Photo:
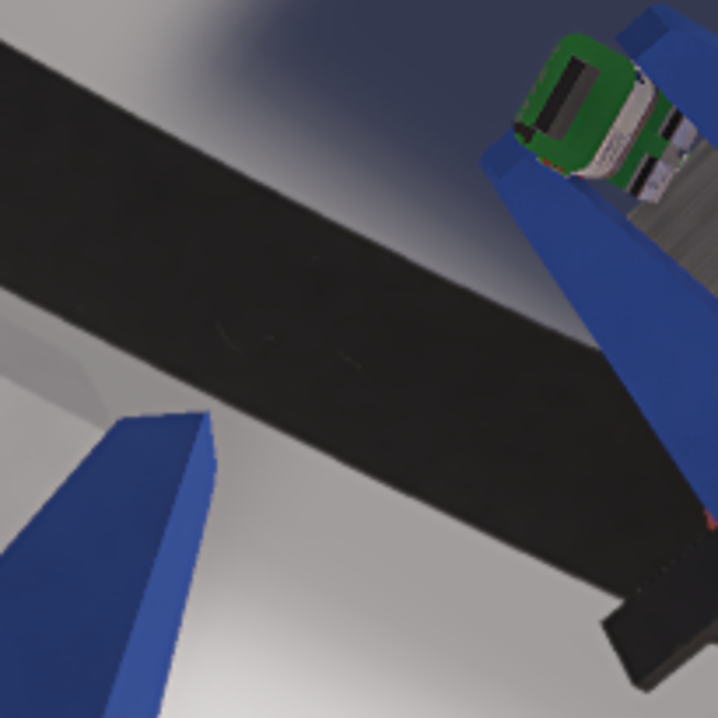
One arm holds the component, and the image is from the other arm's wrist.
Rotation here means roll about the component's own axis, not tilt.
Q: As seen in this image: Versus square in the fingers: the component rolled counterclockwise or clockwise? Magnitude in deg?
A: Counterclockwise, 20 degrees
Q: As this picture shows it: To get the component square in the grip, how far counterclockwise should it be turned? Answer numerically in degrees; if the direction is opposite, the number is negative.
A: -20
